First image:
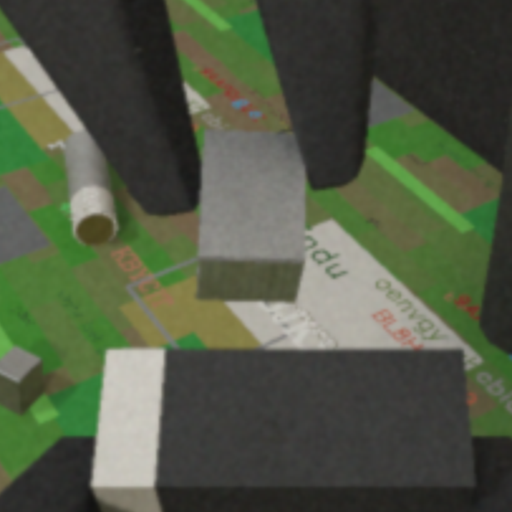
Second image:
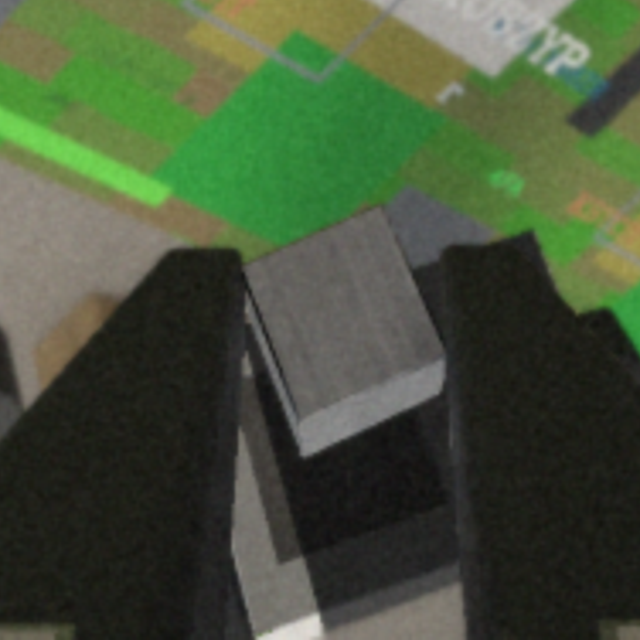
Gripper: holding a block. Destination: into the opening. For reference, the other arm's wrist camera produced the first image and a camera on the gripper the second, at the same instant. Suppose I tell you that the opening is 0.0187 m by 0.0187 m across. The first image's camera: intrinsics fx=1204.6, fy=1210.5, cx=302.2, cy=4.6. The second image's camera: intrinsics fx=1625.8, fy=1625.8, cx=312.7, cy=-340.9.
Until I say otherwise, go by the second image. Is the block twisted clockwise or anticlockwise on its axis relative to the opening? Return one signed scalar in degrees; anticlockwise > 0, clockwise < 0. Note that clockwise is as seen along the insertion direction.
5
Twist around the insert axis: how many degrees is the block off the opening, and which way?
5°, counterclockwise
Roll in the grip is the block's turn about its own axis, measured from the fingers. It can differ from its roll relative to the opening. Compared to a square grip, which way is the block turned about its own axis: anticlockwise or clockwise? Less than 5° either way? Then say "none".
Anticlockwise
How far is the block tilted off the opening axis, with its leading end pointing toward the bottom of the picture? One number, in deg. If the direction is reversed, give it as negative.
-4
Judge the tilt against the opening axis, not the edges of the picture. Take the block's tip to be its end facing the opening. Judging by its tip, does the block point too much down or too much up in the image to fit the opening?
up
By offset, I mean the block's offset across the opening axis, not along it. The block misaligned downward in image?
No
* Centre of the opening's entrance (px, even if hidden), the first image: (227,397)
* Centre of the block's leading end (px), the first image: (249,282)
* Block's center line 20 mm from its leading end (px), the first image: (251,156)
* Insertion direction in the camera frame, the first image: [0.00, 0.77, -0.64]
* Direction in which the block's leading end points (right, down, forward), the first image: [0.01, 0.81, -0.59]
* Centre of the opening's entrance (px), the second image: (336,440)
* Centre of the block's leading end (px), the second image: (341,352)
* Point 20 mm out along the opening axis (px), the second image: (333,395)
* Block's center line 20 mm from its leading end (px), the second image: (342,309)
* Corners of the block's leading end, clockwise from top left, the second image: (247,312), (378,253), (439,394), (303,458)
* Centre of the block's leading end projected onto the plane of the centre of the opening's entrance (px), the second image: (344,396)
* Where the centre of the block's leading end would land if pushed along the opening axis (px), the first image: (245,409)
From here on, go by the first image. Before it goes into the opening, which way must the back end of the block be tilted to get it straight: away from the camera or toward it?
The back end must be tilted 4° away from the camera.
